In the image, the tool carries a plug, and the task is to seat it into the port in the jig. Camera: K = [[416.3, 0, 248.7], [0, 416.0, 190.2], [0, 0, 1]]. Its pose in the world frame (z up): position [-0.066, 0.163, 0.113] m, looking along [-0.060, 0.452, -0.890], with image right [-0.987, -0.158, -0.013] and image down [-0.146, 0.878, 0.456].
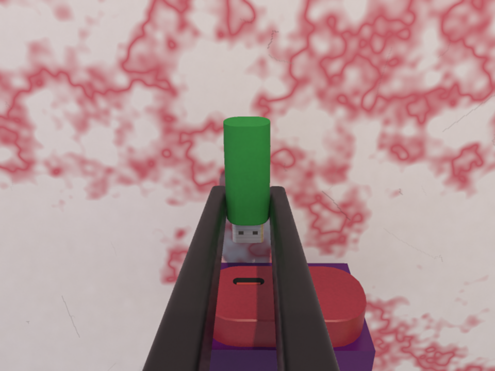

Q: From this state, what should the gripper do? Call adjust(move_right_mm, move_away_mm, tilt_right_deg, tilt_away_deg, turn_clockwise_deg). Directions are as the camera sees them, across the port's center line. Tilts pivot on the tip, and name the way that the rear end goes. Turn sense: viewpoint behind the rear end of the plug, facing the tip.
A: adjust(0.0, 0.1, 0, 0, 0)

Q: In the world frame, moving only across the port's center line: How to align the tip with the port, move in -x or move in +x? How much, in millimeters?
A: 0.0 mm

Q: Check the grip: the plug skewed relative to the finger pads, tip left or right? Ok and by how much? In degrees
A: right, 1°

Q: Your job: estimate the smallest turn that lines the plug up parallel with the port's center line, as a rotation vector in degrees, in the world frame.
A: [0, 0, 0]

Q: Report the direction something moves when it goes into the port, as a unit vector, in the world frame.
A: [-0.16, 0.99, 0.00]

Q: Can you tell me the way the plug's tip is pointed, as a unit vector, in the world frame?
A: [-0.17, 0.99, 0.00]

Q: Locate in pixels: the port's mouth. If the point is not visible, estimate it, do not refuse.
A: [248, 281]

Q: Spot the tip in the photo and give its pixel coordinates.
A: [248, 240]

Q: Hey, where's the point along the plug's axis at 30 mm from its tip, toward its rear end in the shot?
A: [246, 132]

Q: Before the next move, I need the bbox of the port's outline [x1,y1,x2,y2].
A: [232, 277, 264, 284]

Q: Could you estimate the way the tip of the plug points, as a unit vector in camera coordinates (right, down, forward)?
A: [0.01, 0.89, 0.46]

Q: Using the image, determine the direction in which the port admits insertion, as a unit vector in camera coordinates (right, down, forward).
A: [0.00, 0.89, 0.46]

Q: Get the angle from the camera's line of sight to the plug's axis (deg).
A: 56°

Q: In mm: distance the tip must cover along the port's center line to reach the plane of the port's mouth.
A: 13.6 mm

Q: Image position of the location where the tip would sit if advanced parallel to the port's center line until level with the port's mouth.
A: [248, 281]

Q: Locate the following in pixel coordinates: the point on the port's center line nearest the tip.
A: [248, 240]

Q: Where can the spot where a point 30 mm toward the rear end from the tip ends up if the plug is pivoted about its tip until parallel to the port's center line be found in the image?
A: [247, 132]
